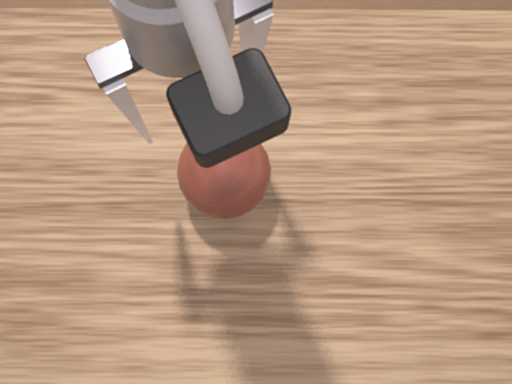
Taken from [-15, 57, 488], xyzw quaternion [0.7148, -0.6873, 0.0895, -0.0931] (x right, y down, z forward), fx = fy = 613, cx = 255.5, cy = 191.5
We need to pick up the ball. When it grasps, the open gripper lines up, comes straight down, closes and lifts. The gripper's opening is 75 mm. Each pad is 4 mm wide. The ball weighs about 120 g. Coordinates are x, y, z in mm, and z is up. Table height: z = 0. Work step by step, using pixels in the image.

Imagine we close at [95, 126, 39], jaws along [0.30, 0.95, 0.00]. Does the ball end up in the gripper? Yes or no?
Open fingertips: [123, 183] and [216, 215]
Their height above the table: 39 mm
Way in: a finger hits the ball at [216, 210].
Answer: No
